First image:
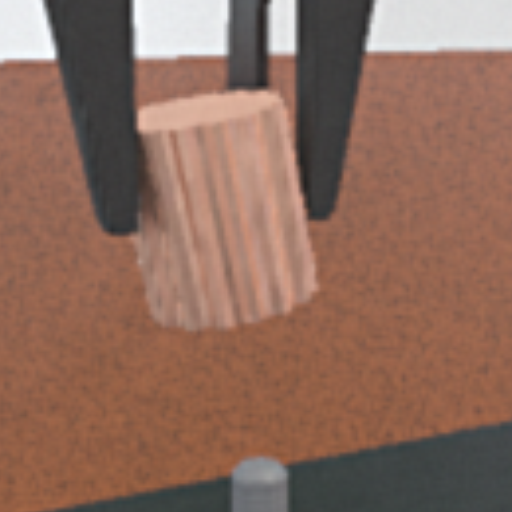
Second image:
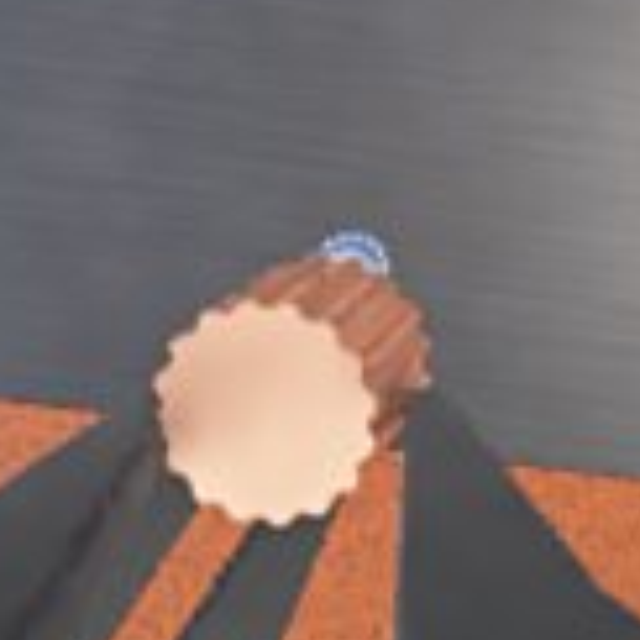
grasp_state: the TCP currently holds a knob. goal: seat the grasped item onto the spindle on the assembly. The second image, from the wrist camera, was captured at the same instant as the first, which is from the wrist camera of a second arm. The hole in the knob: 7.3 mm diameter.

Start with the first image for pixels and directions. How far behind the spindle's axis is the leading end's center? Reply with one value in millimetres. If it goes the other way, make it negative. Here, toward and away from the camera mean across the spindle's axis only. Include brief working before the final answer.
The first image: leading end at (235,298), spindle at (259,464)
The second image: leading end at (331,351), spindle at (322,396)
Let g be the gap along the axis, d the offset away from the first image's camera, and s the offset to the right in the first image
s ≈ -2.9 mm
In the first image it looks 20.9 mm out along the axis: 0.94 g + 0.35 d = 20.9
In the second image it looks -4.7 mm out along the axis: 0.28 g - 0.92 d + 0.26 s = -4.7
Solving: g = 18.5 mm, d = 9.9 mm
Final answer: 9.9
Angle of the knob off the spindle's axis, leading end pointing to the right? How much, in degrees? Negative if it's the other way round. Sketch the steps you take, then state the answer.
Leading end at (235,298)
20 mm back along its center line: (202,142)
If it were straight, that would be at (233,138)
The difference has a component of 30.7 px to the left
At about 8.43 px/mm, that's 30.7 / 8.43 = 3.6 mm
Its rear end leans asin(3.6 / 20) = 10° that way, so its leading end points to the right
Final answer: 10
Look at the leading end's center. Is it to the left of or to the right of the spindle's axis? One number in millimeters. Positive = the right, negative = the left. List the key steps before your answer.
Leading end at (235,298), spindle at (259,464)
Gap along the axis ≈ 18.6 mm
Pushed straight on, it lands at (236,437)
Its miss has a component of 22.8 px to the left
Scale that way ≈ 7.97 px/mm
Offset = 22.8 / 7.97 = 2.9 mm
Final answer: -2.9
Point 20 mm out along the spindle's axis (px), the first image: (259,306)
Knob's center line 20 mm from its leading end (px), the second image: (276,402)
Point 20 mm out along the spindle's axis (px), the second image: (310,448)
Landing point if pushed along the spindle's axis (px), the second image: (340,311)
